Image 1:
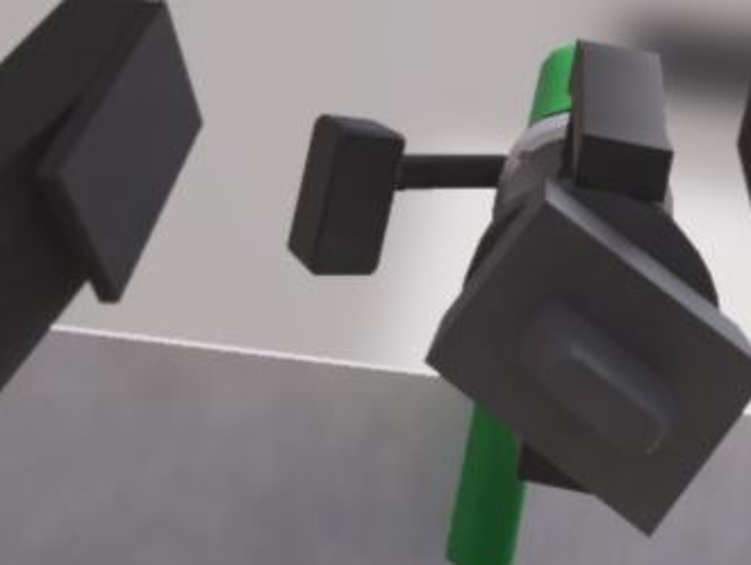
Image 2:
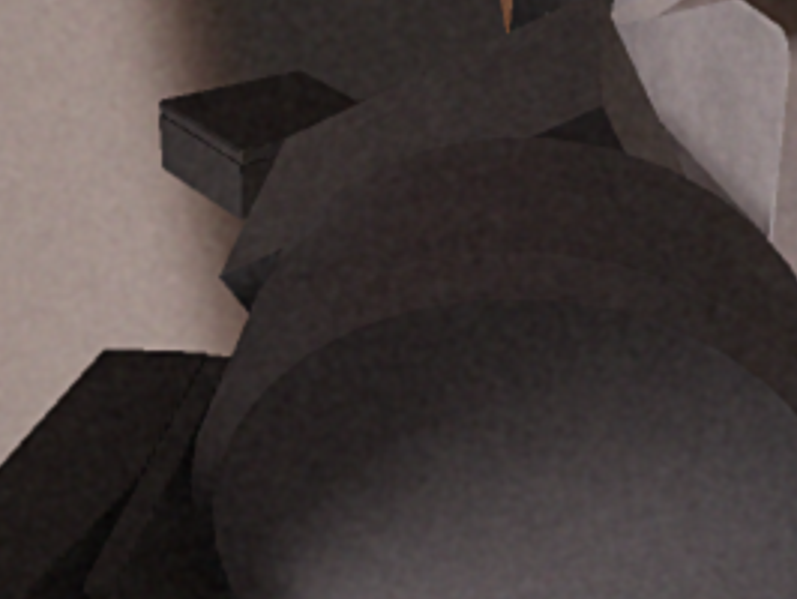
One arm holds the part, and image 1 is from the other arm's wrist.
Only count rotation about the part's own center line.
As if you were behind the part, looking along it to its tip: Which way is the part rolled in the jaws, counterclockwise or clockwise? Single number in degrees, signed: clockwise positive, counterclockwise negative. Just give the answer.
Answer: -26
